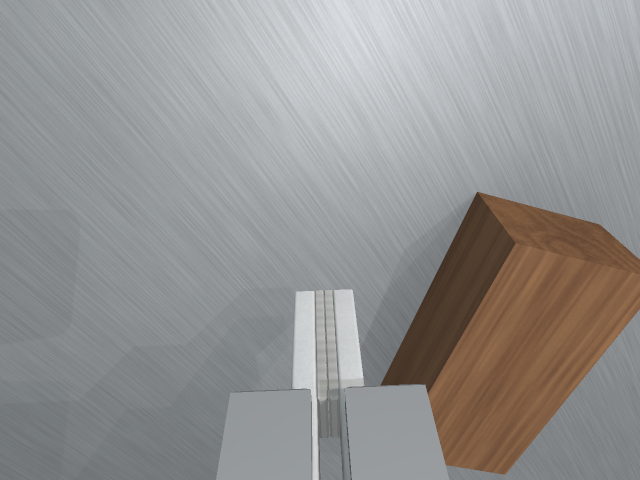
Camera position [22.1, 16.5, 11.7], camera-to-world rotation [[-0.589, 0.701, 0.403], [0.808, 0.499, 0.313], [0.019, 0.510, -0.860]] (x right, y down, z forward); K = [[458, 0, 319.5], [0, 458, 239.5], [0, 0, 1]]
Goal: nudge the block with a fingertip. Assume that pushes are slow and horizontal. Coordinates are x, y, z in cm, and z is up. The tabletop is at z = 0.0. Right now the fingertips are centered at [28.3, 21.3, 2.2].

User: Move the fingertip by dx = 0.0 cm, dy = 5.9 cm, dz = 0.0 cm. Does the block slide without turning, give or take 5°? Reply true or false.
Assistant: false

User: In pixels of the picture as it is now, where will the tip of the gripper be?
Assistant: [480, 394]

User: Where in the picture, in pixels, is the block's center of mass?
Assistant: [492, 344]
